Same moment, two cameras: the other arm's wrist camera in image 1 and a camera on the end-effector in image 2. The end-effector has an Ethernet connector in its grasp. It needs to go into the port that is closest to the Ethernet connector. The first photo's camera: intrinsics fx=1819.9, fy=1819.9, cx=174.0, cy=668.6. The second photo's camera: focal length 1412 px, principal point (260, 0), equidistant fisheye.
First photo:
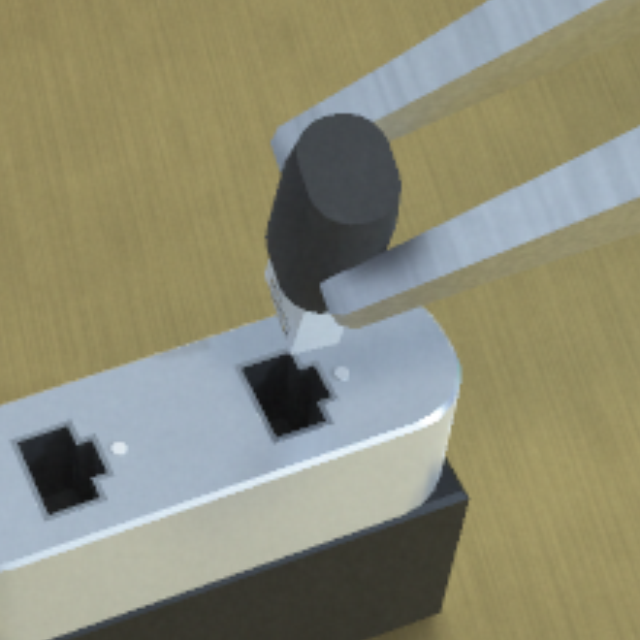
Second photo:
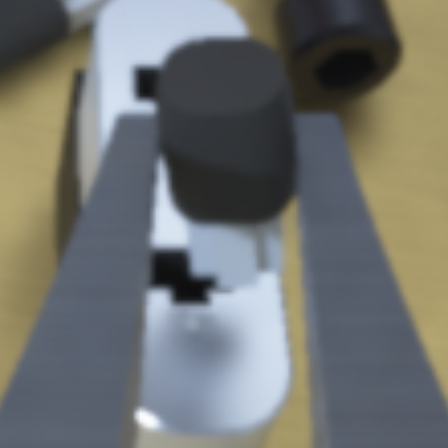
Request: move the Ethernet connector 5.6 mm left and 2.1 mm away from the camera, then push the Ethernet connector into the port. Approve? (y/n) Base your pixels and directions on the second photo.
No. Tilt the Ethernet connector's top 14° right and 5° away from the camera, pivoting on its leading end. Turn it 5° counterclockwise, as seen from its top. Then make that move, and push it straight in.
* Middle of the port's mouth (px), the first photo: (283, 394)
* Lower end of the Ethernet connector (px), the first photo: (300, 309)
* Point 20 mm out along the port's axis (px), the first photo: (290, 299)
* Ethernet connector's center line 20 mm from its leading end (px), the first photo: (325, 238)
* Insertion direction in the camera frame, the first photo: [0.01, 0.46, 0.89]
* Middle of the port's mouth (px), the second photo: (187, 269)
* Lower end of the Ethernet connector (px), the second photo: (238, 252)
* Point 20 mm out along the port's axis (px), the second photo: (214, 185)
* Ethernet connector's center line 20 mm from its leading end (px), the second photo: (229, 162)
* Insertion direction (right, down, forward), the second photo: [-0.21, 0.67, 0.71]
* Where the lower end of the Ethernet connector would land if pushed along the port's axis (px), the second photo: (223, 294)
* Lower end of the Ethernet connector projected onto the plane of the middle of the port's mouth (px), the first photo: (296, 360)
